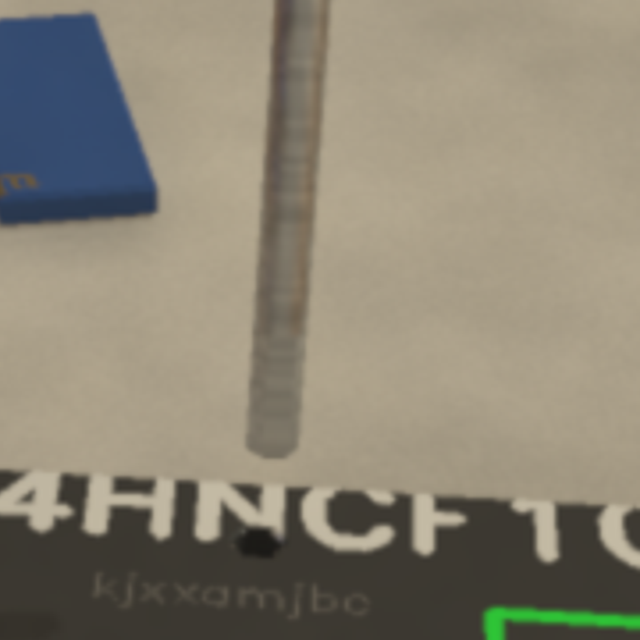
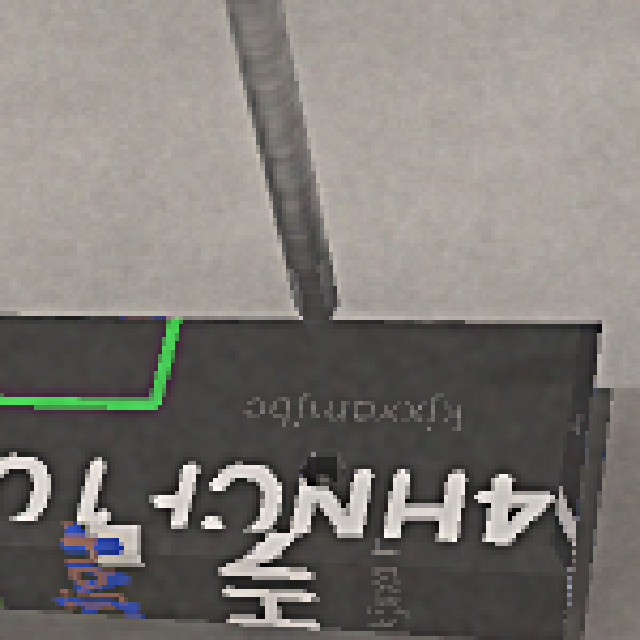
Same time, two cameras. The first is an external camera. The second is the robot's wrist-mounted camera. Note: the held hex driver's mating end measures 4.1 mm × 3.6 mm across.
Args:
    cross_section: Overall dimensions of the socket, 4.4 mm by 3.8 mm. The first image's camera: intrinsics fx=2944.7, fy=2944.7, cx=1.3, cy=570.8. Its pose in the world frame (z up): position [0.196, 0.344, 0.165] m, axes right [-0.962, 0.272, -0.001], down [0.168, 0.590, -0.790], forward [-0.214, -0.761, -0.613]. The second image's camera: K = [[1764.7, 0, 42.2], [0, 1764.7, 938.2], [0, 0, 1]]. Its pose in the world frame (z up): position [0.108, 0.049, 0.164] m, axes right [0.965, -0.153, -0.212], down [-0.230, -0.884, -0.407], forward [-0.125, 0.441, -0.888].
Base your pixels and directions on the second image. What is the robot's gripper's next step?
Tilt the held hex driver's upper end 3° right and 13° away from the camera, pivoting on its tip. Roll it 9° clockwise, as seen from its upper end. Shift the held hex driver 0.001 m left and 0.007 m toward the camera. Then guide it straight in.
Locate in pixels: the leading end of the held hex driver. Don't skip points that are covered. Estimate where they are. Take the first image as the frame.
(271, 450)
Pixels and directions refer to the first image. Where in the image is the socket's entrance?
(258, 541)
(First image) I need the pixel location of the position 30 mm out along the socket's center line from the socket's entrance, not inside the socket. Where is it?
(278, 225)
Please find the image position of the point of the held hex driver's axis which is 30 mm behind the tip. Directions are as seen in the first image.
(298, 67)
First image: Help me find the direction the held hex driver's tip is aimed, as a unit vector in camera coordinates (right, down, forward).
[-0.03, 0.91, 0.42]
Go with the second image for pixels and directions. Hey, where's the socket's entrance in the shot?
(322, 470)
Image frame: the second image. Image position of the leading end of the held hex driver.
(317, 308)
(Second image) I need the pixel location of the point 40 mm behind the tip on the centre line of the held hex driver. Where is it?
(257, 22)
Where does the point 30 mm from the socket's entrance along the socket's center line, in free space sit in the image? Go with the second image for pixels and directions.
(297, 245)
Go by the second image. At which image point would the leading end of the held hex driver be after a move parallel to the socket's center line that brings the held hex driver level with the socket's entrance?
(328, 410)
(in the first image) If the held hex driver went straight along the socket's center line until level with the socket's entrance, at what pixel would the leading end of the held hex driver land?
(261, 598)
